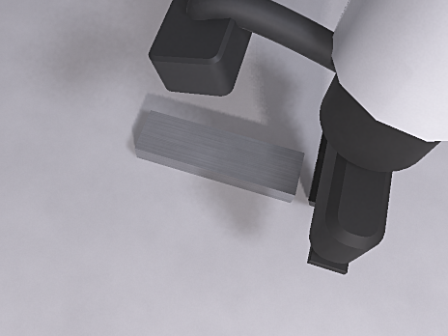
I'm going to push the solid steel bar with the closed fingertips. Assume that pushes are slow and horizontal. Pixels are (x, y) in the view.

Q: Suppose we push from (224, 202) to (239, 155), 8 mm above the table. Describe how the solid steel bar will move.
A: It slides, and turns counterclockwise by about 30° (seen from above).
